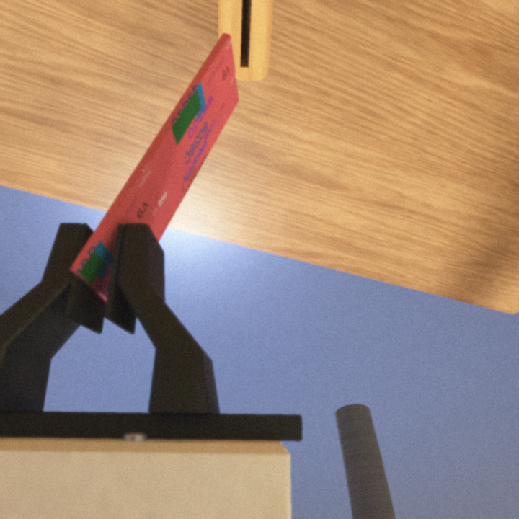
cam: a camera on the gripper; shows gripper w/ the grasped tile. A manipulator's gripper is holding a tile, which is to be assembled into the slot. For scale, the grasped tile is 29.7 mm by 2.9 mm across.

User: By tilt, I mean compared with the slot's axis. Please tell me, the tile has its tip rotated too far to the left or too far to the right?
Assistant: Too far to the right.

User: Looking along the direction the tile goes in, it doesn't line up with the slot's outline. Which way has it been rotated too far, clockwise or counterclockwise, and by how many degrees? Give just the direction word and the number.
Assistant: counterclockwise 4

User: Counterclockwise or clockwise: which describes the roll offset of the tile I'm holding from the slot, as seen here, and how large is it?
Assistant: Counterclockwise, 4°.

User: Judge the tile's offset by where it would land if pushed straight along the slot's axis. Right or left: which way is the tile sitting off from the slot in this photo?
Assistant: left

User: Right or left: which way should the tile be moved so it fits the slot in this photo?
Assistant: right

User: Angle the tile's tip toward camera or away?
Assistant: away

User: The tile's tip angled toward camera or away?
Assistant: toward

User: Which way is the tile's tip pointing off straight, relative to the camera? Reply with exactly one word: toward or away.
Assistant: toward
